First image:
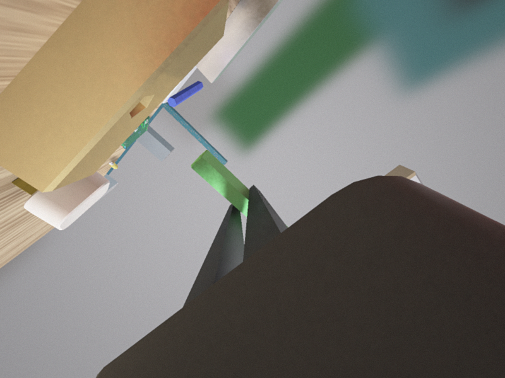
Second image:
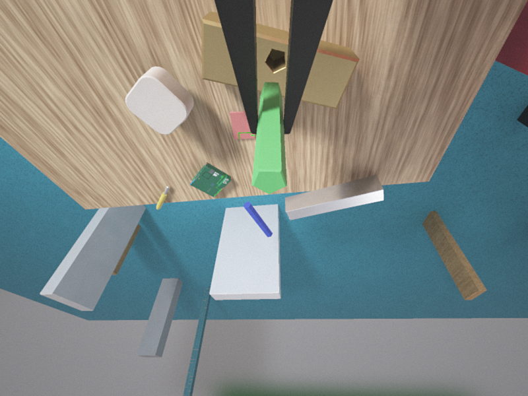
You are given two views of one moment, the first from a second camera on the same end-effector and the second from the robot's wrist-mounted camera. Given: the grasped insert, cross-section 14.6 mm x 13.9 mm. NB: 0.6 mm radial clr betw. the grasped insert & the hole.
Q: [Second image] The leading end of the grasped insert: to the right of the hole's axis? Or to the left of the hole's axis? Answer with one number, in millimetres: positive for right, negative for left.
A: -3.3

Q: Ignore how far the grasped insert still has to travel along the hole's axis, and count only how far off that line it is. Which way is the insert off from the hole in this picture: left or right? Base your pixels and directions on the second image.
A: left

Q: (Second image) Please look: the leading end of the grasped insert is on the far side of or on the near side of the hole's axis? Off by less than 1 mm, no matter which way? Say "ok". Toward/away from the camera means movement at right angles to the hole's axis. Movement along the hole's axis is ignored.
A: Far side

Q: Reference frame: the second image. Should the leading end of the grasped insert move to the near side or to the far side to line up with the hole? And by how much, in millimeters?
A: Near side, 8.1 mm

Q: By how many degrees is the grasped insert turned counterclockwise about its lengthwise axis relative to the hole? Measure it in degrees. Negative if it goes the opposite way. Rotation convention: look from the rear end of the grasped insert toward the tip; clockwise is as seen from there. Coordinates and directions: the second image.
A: 11.7
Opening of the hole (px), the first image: (141, 106)
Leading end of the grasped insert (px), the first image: (197, 158)
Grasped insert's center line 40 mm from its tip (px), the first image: (244, 201)
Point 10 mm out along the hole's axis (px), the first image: (158, 122)
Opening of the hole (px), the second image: (276, 60)
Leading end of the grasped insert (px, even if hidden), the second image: (271, 91)
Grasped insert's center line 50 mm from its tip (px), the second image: (270, 131)
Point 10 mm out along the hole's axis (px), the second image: (276, 65)
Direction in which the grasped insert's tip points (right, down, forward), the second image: [0.03, -0.74, 0.68]
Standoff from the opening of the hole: 36.5 mm
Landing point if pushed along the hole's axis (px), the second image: (271, 72)
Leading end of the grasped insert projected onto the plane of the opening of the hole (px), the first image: (144, 109)

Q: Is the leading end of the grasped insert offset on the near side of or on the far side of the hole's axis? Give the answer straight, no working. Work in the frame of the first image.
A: Far side

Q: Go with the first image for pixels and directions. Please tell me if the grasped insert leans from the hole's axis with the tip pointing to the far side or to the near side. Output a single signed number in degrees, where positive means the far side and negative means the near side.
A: 0.0
